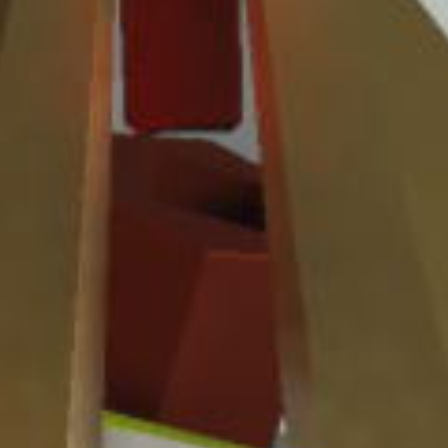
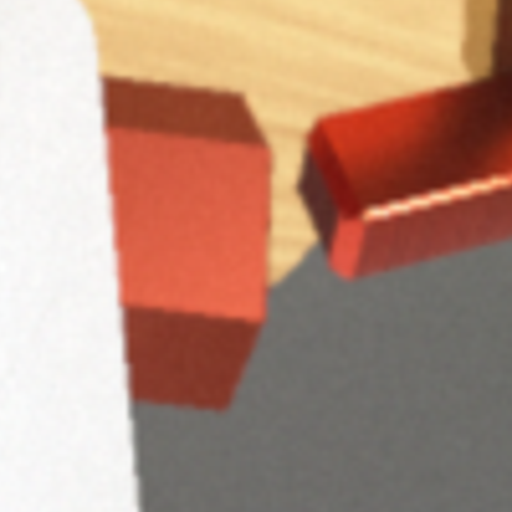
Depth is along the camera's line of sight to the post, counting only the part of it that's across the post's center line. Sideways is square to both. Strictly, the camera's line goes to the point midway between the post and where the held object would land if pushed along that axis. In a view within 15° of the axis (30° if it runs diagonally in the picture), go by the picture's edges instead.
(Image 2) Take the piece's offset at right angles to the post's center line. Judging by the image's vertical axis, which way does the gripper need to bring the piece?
Up
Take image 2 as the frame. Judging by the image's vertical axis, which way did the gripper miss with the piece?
Down
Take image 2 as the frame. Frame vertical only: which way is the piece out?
Toward the bottom
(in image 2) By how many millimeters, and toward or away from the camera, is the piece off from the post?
1 mm toward the camera.
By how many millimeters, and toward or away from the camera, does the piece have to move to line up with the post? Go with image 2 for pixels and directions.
1 mm away from the camera.
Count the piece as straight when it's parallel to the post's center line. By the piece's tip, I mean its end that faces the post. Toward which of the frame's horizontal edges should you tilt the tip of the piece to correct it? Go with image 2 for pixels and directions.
Toward the top edge
